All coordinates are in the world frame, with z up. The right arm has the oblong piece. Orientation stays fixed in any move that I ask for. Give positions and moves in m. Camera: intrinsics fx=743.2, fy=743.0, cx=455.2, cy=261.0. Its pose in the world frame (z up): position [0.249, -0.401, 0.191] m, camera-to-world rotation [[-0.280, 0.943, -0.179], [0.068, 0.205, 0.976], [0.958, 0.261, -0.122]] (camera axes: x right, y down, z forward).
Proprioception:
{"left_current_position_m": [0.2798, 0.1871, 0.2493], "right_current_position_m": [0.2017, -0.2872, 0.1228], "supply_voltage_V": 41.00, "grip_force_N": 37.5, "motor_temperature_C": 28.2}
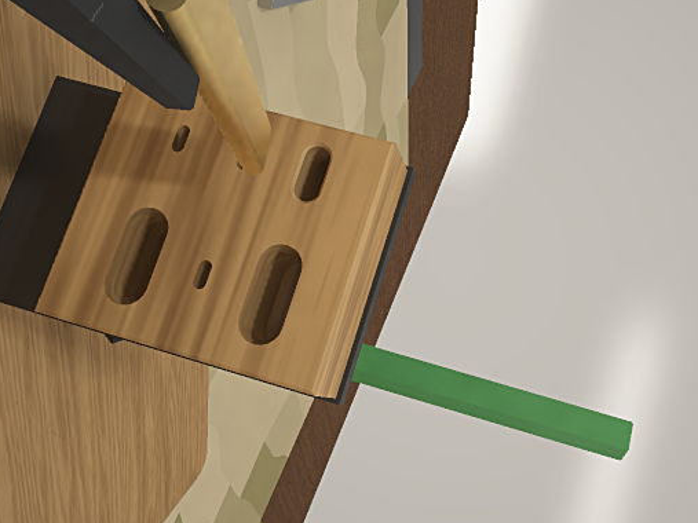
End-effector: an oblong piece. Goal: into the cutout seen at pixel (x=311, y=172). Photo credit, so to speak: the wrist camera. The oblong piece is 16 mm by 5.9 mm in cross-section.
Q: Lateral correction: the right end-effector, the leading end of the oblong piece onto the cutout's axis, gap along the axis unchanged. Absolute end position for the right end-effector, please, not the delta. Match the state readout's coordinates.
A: [0.1976, -0.2872, 0.1293]

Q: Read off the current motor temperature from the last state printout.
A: 28.2 C
